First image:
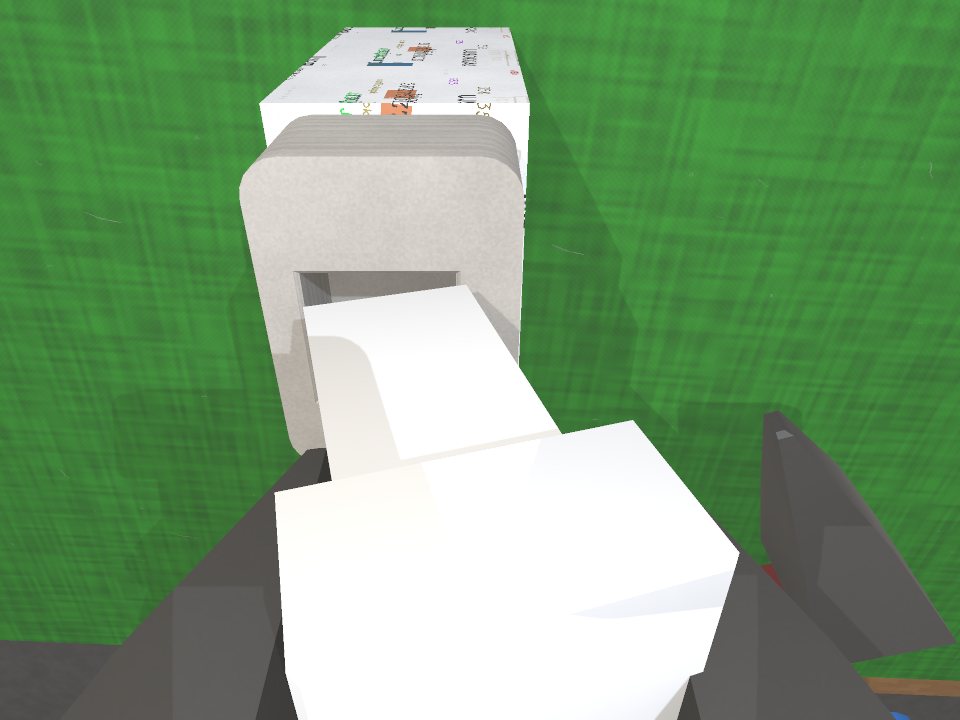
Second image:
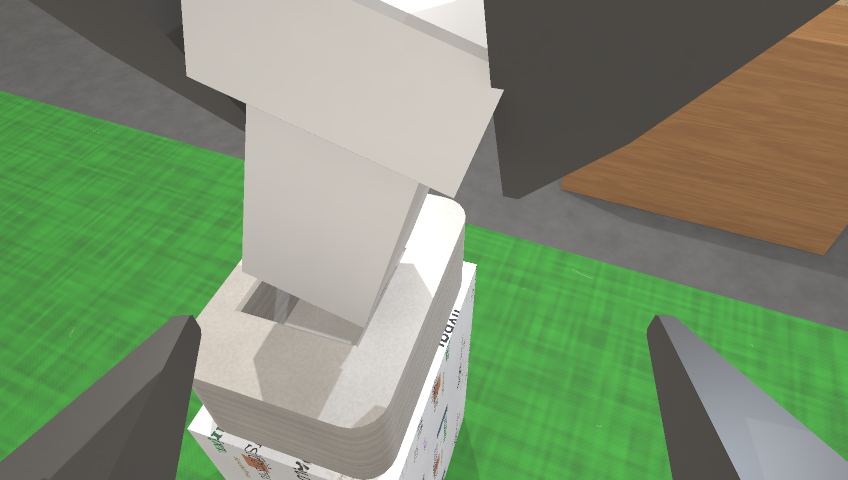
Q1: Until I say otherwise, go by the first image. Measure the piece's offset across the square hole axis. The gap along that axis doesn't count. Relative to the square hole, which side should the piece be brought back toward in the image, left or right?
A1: Left

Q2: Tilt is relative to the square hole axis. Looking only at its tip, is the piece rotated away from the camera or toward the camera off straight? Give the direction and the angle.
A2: Away from the camera, 5°

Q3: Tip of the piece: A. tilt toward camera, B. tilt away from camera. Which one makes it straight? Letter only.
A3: A

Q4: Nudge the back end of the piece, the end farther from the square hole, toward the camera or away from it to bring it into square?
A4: Away from it

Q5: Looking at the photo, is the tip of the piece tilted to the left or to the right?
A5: To the left.

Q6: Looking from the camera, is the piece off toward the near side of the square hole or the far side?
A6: Near side

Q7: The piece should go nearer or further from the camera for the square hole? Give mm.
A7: Further, 2 mm.

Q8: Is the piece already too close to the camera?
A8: Yes
